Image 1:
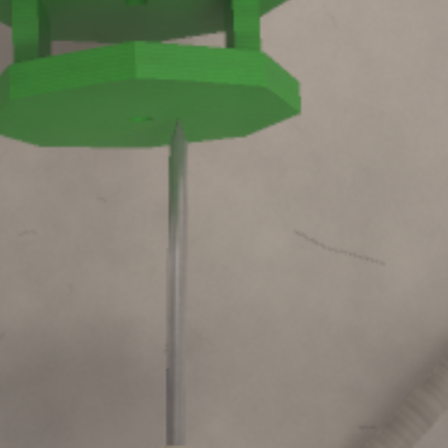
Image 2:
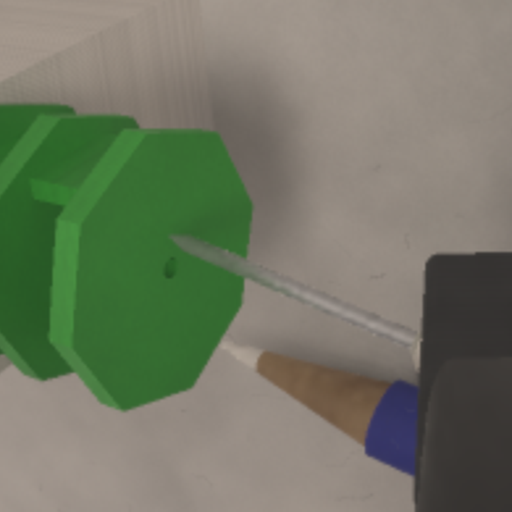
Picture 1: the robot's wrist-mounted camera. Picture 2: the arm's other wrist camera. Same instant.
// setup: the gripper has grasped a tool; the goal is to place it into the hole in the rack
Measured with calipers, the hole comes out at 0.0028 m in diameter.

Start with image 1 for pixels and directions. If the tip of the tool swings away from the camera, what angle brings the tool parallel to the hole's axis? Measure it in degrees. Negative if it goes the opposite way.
-8
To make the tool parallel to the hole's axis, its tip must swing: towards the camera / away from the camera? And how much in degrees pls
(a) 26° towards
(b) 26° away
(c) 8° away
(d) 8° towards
d
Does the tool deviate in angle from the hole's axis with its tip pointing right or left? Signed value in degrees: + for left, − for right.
-3
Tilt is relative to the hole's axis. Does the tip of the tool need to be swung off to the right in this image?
No.
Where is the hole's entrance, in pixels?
[140, 119]
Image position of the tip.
[178, 119]
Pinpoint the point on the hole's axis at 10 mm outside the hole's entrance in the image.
[144, 199]
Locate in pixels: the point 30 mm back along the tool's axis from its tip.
[176, 362]
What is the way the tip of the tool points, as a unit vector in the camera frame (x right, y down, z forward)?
[0.01, -1.00, -0.01]
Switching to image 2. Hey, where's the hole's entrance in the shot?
[170, 268]
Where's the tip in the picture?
[169, 235]
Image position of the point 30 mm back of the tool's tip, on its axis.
[350, 313]
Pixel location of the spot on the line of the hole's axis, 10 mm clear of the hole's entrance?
[231, 284]
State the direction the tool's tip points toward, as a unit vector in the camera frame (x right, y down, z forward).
[-0.86, -0.34, 0.38]
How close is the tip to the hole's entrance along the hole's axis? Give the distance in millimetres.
0.2 mm
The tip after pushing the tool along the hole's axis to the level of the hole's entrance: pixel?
[168, 235]
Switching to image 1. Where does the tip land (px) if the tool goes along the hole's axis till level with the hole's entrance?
[178, 118]
